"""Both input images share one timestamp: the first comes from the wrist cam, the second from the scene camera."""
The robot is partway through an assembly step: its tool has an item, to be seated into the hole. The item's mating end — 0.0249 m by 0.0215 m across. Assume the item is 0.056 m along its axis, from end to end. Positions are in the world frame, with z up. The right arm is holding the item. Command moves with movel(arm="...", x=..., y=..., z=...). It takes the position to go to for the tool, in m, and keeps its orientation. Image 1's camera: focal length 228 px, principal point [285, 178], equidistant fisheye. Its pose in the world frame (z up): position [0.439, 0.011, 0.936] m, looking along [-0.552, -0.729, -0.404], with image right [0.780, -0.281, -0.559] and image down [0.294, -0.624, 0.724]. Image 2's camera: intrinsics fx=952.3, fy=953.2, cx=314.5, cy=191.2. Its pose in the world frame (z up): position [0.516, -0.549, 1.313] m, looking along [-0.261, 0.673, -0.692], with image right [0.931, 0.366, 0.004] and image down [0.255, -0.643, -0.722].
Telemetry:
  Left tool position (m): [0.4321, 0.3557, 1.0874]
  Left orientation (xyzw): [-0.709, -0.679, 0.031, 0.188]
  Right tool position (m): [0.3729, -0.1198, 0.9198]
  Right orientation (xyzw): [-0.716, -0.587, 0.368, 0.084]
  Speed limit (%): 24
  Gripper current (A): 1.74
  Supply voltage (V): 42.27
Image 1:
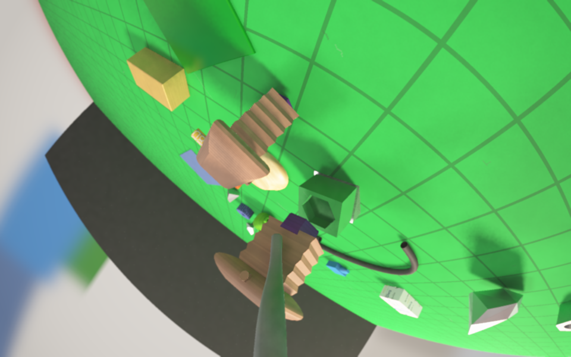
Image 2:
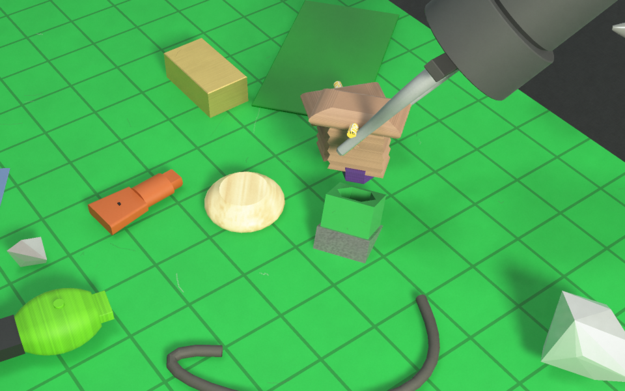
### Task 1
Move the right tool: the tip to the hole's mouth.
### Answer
movel(arm="right", x=0.3740, y=-0.1257, z=0.9057)

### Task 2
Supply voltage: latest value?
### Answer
42.27 V
